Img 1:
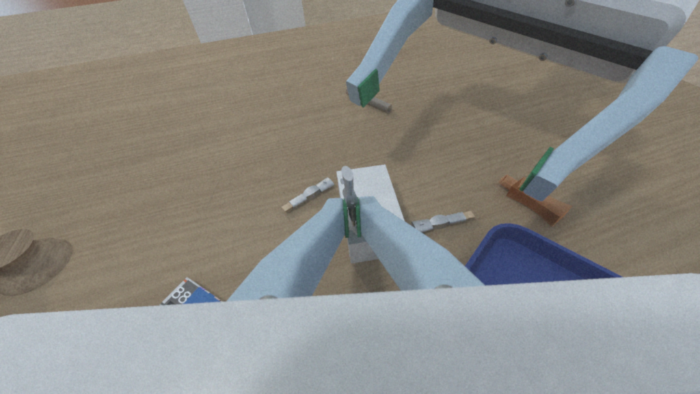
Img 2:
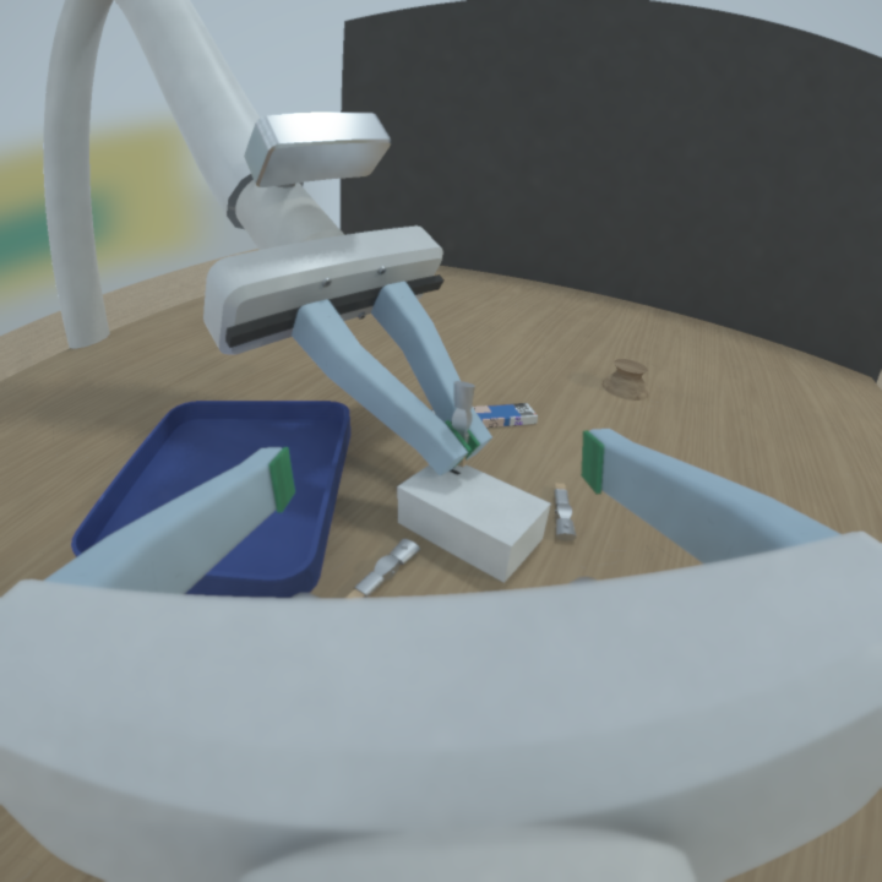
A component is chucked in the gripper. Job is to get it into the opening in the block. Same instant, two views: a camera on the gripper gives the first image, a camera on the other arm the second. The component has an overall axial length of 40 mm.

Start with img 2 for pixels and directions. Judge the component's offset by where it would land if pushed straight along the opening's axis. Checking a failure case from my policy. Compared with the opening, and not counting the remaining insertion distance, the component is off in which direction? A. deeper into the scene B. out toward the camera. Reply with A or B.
A

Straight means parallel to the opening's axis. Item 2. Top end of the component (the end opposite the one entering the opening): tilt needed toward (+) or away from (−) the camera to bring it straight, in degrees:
2°

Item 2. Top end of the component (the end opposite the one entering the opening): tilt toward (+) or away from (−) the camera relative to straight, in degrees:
-2°

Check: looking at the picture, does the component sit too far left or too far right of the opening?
Too far right

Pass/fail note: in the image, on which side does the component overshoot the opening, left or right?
Right
